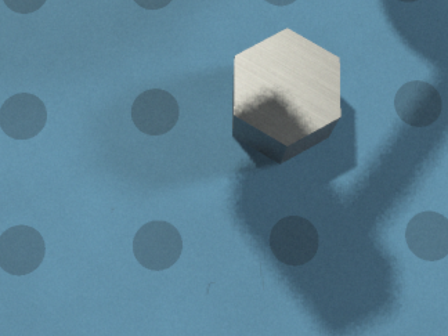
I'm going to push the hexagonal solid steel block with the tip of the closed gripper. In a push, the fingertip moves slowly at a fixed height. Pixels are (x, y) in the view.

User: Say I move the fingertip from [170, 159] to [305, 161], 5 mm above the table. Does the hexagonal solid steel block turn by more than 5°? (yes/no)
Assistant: yes
